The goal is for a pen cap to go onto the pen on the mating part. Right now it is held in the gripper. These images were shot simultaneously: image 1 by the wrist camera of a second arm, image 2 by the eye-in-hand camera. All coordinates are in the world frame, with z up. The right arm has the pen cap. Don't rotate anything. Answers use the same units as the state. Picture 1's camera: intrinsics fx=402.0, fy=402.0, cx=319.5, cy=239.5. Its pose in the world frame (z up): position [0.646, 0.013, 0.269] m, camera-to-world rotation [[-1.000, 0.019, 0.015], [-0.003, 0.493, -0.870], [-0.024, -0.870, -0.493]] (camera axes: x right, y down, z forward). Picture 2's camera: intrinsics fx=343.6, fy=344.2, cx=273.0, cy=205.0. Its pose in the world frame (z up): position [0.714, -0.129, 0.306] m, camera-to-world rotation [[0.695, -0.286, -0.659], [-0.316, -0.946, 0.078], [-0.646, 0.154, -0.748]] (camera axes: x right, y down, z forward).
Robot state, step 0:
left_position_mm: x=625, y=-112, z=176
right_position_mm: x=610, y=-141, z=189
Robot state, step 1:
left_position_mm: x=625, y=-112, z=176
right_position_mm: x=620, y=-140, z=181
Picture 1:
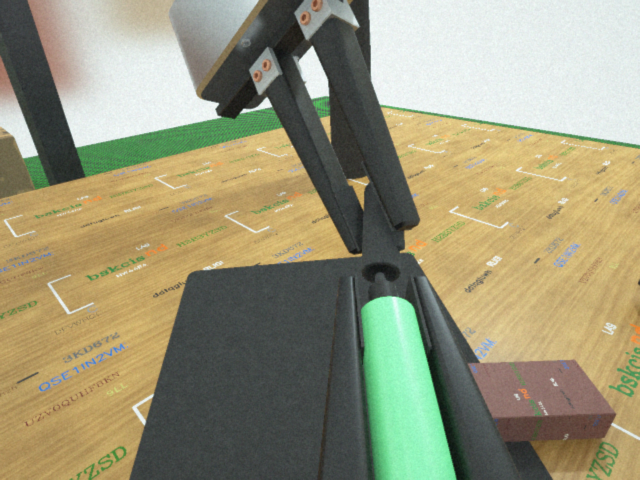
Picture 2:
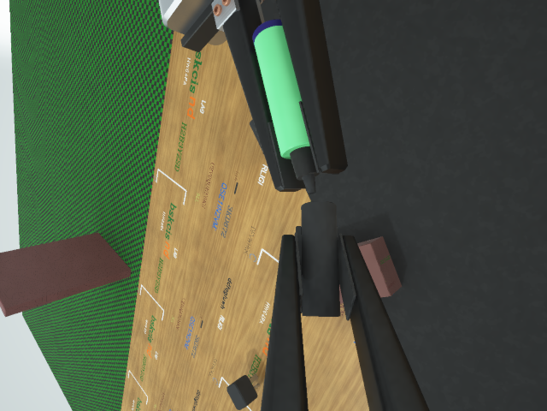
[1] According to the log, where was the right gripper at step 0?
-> x=610, y=-141, z=189

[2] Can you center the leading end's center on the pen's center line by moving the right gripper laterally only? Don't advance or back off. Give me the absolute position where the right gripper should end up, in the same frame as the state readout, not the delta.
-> x=621, y=-139, z=185
